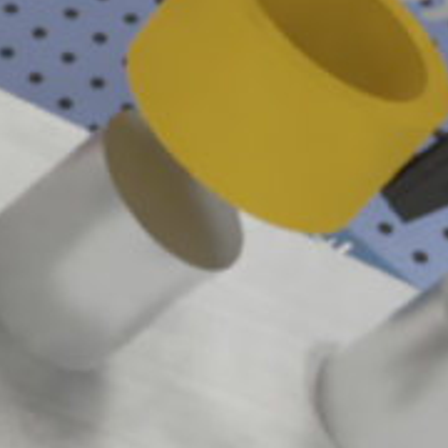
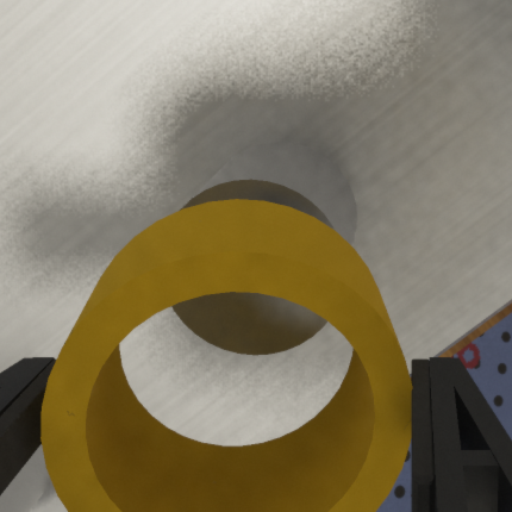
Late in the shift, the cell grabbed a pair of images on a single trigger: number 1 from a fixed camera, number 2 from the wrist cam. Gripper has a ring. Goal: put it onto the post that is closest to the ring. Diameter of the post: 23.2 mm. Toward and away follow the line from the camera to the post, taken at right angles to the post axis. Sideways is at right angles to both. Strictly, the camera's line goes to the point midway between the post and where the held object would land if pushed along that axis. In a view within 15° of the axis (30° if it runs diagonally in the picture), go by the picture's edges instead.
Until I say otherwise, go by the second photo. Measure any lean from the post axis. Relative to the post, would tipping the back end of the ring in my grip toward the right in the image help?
No
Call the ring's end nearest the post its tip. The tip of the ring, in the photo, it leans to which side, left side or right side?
left
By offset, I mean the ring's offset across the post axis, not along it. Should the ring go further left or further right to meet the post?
left
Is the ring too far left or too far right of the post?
right
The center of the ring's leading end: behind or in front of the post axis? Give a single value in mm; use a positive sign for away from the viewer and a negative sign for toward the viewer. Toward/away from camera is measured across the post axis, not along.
4.6
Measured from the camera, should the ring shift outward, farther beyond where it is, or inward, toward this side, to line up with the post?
Inward
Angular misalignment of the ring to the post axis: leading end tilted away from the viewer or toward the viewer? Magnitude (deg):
away, 5°
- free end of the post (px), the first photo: (174, 189)
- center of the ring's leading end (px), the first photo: (243, 127)
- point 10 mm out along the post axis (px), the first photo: (232, 143)
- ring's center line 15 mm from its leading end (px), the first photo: (317, 40)
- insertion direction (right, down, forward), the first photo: [-0.65, 0.55, 0.53]
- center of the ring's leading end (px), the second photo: (239, 341)
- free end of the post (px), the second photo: (252, 269)
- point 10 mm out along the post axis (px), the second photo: (236, 299)
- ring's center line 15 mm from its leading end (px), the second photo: (235, 406)
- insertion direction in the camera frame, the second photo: [0.00, -0.22, 0.98]
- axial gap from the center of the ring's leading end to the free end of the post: 9.7 mm
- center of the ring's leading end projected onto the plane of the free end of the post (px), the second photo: (255, 308)
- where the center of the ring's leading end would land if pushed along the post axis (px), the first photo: (187, 171)
